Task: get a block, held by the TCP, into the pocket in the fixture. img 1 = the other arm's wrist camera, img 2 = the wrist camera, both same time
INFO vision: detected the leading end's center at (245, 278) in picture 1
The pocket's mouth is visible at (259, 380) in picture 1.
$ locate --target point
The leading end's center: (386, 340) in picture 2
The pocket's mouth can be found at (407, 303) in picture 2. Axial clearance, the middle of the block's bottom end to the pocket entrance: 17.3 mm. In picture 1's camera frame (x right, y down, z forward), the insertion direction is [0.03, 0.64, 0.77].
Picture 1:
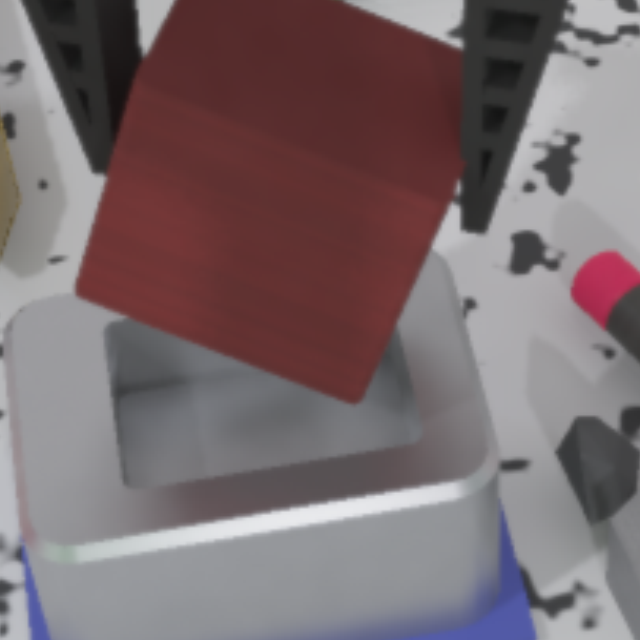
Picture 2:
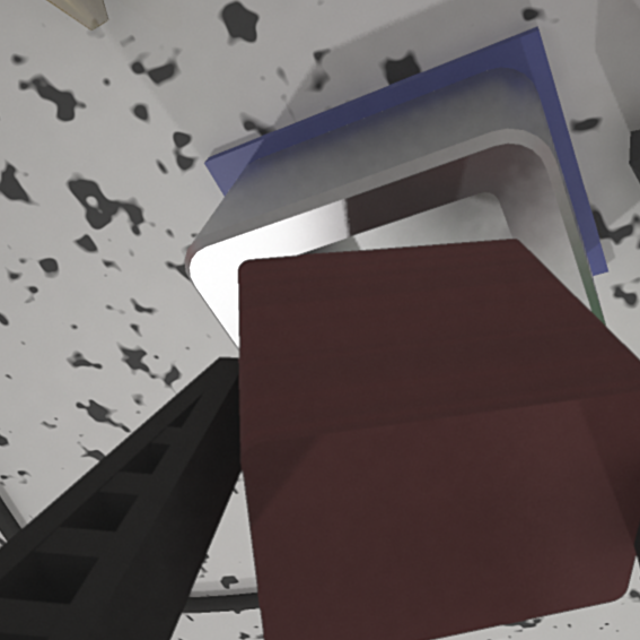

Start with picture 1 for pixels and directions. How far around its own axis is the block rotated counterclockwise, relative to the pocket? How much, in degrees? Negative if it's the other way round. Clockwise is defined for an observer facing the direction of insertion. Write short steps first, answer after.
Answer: Across its leading end, its midline runs from (105, 222) to (385, 333)
Matched to the pocket, that would run from (98, 267) to (386, 288)
So it's rolled about 24° clockwise
Final answer: -24

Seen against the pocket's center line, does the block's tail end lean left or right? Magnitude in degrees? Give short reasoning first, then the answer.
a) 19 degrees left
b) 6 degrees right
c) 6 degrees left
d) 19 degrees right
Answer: Leading end at (245, 278)
30 mm back along its center line: (301, 129)
If it were straight, that would be at (226, 129)
The difference has a component of 74.1 px right
At about 7.44 px/mm, that's 74.1 / 7.44 = 10.0 mm
Its tail end leans asin(10.0 / 30) = 19° that way, so its leading end points left
Final answer: d

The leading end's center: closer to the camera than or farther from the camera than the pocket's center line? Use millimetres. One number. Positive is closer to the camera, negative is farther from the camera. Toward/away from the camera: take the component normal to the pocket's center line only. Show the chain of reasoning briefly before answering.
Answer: Picture 1: leading end at (245, 278), pocket at (259, 380)
Picture 2: leading end at (386, 340), pocket at (407, 303)
Let g be the gap along the axis, d the offset away from picture 1's camera, and s the offset to the right in picture 1
s ≈ -0.1 mm
In picture 1 it looks 14.9 mm out along the axis: 0.63 g + 0.77 d = 14.9
In picture 2 it looks 6.3 mm out along the axis: 0.58 g - 0.73 d - 0.37 s = 6.3
Solving: g = 17.3 mm, d = 5.2 mm
Final answer: -5.2

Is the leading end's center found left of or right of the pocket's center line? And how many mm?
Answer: 0.1 mm left

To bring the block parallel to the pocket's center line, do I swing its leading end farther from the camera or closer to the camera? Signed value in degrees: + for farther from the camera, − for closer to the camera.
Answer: 0

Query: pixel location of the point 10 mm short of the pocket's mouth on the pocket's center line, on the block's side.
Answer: (254, 337)

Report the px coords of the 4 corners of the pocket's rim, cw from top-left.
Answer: (101, 322), (386, 277), (425, 441), (123, 492)

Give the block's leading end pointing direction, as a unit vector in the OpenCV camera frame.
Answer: [-0.30, 0.65, 0.70]

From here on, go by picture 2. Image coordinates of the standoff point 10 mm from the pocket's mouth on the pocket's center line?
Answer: (402, 336)

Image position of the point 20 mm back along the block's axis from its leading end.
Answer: (417, 417)

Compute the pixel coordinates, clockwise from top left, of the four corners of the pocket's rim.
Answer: (260, 266), (494, 188), (549, 339), (339, 394)

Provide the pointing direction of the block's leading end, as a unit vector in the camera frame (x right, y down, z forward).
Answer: [-0.24, -0.45, 0.86]

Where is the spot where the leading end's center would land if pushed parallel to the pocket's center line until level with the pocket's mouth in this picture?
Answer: (397, 281)

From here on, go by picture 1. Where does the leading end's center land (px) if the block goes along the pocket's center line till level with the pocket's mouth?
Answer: (255, 354)

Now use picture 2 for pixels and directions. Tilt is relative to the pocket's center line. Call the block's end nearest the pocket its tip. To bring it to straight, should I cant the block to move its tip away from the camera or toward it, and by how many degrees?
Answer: Tip toward the camera, 10°
